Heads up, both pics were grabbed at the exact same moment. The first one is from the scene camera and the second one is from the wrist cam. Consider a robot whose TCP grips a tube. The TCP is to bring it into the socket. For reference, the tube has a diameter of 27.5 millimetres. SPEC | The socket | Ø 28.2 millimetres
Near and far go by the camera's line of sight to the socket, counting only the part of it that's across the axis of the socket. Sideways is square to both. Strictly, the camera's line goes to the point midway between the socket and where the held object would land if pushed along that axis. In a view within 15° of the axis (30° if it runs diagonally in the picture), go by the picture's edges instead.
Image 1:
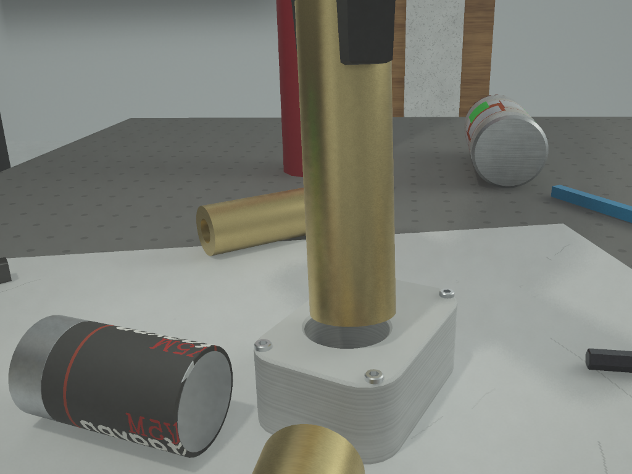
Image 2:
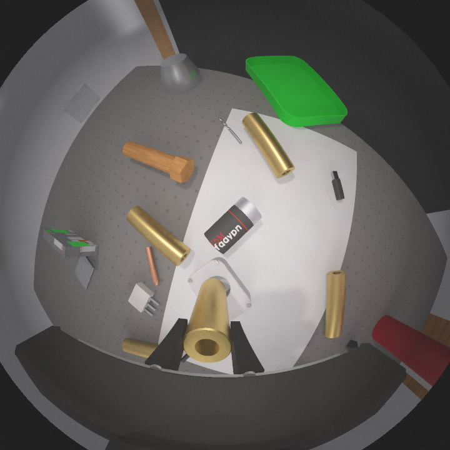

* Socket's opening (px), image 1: (346, 325)
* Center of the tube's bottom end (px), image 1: (352, 311)
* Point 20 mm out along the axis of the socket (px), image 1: (346, 269)
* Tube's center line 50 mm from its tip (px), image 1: (347, 154)
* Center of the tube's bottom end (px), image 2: (213, 290)
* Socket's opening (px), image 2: (217, 288)
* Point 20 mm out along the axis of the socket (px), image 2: (214, 294)
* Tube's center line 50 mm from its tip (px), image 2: (210, 311)
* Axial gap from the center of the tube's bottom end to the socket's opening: 7 mm
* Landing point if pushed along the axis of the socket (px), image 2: (214, 288)
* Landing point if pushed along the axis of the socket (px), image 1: (352, 331)
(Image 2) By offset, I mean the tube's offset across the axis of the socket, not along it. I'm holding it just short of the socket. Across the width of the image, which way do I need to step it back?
To the right.
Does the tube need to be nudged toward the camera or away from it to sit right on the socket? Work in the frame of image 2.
Toward it
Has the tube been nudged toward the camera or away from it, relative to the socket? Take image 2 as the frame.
Away from it
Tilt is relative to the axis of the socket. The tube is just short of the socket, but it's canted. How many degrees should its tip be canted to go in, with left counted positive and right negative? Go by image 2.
-8°
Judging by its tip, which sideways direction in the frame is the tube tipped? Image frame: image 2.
Left
